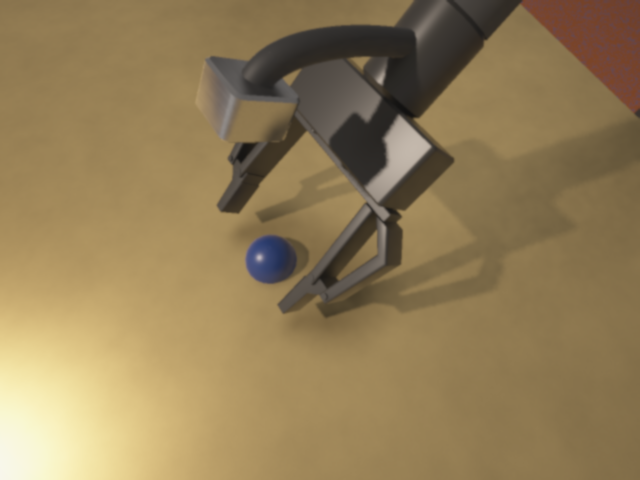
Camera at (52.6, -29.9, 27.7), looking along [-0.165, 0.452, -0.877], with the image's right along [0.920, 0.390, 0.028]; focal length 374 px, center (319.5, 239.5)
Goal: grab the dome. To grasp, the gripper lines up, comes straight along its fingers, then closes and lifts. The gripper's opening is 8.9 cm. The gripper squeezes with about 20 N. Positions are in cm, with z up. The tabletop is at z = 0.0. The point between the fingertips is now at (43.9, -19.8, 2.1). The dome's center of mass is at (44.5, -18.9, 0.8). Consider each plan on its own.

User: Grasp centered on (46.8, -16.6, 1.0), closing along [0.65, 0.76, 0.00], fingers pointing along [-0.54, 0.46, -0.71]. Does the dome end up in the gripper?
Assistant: No.

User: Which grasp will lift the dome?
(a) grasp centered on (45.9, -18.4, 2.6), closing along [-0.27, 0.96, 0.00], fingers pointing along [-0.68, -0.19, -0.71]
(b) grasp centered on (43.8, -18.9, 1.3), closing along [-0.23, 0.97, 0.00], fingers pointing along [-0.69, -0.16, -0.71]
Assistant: (b)

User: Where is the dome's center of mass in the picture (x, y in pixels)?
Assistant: (270, 255)

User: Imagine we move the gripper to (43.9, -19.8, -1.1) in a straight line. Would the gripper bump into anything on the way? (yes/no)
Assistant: yes

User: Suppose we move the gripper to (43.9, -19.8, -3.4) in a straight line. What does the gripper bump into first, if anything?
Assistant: The table

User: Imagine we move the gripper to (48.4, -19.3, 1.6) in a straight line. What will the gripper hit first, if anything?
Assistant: Nothing

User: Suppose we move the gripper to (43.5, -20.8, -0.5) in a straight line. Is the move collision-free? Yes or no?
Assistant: No
